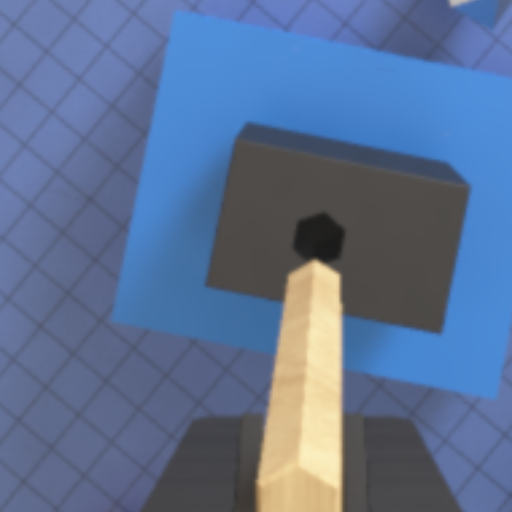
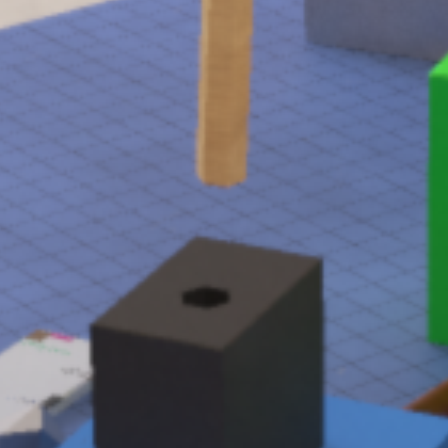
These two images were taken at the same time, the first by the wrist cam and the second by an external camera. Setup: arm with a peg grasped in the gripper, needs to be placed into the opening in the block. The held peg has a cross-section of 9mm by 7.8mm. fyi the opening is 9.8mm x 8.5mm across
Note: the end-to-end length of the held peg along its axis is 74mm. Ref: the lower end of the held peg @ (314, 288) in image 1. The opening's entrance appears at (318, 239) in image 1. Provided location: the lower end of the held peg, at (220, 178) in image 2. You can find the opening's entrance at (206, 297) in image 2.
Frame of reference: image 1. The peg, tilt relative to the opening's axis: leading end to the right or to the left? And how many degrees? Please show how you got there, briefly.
Leading end at (314, 288)
50 mm back along its center line: (305, 411)
If it were straight, that would be at (313, 384)
The difference has a component of 7.9 px to the left
At about 8.91 px/mm, that's 7.9 / 8.91 = 0.9 mm
Its tail end leans asin(0.9 / 50) = 1° that way, so its leading end points to the right
=> right, 1 degree
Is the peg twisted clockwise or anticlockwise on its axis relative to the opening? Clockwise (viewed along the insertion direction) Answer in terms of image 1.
anticlockwise
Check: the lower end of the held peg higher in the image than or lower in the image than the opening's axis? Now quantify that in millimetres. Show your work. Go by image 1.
Leading end at (314, 288), opening at (318, 239)
Gap along the axis ≈ 23.5 mm
Pushed straight in, it lands at (314, 259)
Its miss has a component of 20.0 px toward the bottom of the picture
Scale that way ≈ 5.84 px/mm
Offset = 20.0 / 5.84 = 3.4 mm
=> lower, 3.4 mm
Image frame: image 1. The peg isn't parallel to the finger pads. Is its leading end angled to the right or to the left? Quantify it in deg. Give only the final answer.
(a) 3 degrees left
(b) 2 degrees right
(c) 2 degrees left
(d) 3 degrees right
b
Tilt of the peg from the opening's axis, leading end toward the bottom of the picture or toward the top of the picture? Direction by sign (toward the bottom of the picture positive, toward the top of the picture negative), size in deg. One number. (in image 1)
-4
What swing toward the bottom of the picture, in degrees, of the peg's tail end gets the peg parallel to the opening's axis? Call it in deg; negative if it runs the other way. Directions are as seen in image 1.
-4
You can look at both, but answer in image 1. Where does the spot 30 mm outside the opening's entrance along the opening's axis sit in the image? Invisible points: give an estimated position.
(319, 274)
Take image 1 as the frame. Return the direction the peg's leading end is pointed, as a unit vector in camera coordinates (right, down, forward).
[0.01, -0.04, 1.00]
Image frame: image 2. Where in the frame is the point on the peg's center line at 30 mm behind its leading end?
(226, 18)
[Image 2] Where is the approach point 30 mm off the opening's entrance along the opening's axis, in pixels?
(202, 140)
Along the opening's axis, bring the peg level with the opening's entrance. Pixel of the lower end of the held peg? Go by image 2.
(223, 300)
